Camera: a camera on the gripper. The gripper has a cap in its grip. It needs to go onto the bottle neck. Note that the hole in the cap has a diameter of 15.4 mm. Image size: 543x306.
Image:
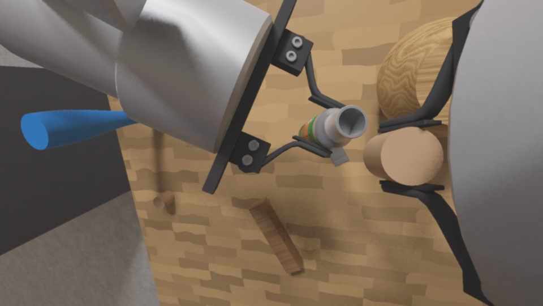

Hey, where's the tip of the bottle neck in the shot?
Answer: (352, 121)
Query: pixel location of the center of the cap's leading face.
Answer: (386, 156)
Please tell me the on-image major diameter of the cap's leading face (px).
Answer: 48
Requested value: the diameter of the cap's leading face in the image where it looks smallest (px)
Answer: 45
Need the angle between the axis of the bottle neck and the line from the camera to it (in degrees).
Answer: 25.4
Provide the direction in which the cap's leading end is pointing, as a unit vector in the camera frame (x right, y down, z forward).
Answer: [0.13, 0.01, 0.99]
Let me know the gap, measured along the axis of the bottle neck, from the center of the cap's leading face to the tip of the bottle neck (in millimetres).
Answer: 2
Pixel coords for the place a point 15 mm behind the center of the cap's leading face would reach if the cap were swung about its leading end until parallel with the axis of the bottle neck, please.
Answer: (410, 155)
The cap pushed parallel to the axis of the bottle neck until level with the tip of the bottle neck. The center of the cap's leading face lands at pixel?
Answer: (383, 156)
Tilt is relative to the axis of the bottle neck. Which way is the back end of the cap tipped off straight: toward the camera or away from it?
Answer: The back end is tipped toward the camera.
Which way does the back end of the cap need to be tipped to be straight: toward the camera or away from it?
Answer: The back end needs to be tipped away from the camera.
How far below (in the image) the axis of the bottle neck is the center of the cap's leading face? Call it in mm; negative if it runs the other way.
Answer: 17
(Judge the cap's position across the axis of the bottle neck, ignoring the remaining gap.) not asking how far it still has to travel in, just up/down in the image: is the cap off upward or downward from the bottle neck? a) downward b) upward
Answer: a
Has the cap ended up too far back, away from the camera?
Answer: Yes
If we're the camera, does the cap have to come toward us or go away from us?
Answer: toward us
